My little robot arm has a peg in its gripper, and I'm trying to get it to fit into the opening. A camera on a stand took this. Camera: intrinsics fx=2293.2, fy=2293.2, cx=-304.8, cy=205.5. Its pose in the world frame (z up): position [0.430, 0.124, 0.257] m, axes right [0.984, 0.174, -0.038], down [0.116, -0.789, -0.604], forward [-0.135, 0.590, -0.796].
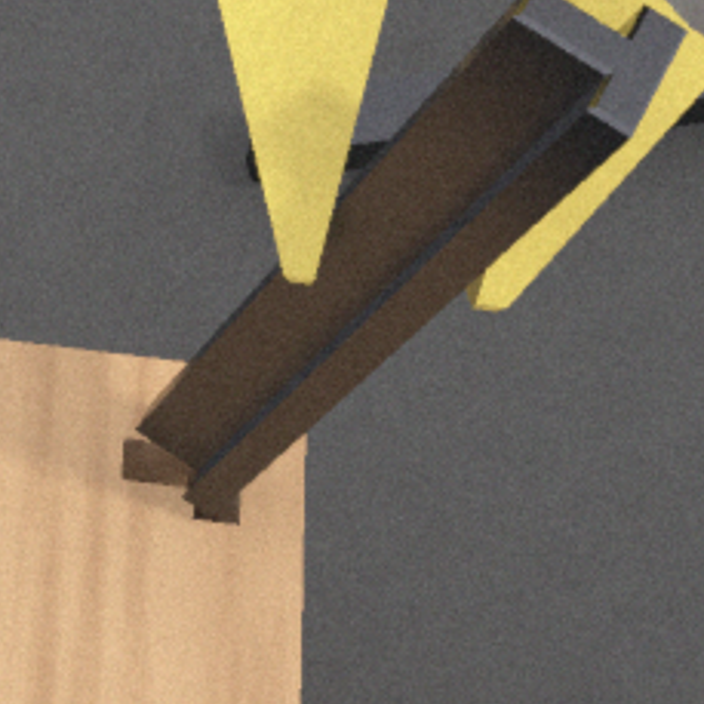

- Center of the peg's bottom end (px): [188, 447]
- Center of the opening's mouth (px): [181, 466]
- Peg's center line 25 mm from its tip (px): [283, 351]
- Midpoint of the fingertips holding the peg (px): [388, 286]
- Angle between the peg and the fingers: 38 degrees
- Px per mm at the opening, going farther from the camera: 8.5
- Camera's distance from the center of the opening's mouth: 23.7 cm
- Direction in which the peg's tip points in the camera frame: [-0.15, 0.44, 0.89]
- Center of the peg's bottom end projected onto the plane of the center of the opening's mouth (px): [183, 464]

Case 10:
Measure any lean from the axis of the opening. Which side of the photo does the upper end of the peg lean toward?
The right.

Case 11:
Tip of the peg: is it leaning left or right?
Left.

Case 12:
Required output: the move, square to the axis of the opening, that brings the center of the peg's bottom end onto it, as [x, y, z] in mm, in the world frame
[-0.2, -0.3, 0.0]

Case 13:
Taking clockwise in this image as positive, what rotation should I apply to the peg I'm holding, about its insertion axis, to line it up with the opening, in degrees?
-23°

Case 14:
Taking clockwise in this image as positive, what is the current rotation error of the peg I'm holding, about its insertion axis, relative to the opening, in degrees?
+23°

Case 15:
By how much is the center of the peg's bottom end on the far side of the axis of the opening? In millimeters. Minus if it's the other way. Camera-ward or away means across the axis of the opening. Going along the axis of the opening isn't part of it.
0.3

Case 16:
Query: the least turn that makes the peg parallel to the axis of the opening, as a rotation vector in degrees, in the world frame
[-9, -13, 0]

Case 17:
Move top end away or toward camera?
away
